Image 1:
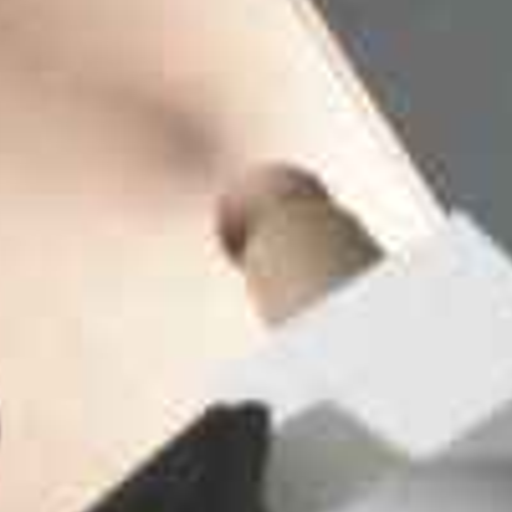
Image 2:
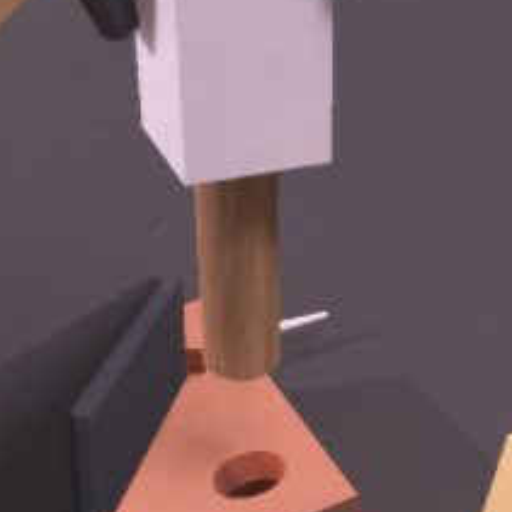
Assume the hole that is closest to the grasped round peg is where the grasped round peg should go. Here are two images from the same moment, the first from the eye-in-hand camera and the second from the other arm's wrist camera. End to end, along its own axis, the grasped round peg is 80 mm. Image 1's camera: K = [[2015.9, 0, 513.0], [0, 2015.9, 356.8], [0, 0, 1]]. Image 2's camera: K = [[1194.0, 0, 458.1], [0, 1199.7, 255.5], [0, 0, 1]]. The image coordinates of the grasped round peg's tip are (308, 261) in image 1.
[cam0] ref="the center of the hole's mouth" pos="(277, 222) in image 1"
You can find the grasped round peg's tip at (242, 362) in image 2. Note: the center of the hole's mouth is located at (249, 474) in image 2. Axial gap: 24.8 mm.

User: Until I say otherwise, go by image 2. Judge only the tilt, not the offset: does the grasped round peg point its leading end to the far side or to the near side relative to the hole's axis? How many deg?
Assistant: 4° to the far side

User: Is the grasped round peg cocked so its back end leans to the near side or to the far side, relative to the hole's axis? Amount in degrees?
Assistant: 4° to the near side
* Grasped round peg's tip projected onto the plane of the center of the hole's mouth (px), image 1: (305, 202)
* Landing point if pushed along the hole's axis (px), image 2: (268, 465)
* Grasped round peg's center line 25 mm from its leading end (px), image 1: (358, 334)
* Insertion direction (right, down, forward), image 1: [-0.11, -0.33, 0.94]

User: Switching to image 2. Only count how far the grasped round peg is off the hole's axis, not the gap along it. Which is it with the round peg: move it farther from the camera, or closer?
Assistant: Move it closer to the camera, 1.1 mm.

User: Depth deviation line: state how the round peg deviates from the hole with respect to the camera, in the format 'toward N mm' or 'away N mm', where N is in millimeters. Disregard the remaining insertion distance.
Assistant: away 1.1 mm
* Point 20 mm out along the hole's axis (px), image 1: (276, 271)

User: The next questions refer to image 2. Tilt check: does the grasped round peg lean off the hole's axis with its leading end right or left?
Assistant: Left

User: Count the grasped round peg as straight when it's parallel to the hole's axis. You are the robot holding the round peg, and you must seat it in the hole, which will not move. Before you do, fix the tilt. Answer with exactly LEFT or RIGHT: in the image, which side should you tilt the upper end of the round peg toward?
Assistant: LEFT
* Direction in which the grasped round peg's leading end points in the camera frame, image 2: [-0.06, 0.87, 0.49]
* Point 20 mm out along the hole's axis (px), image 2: (227, 391)
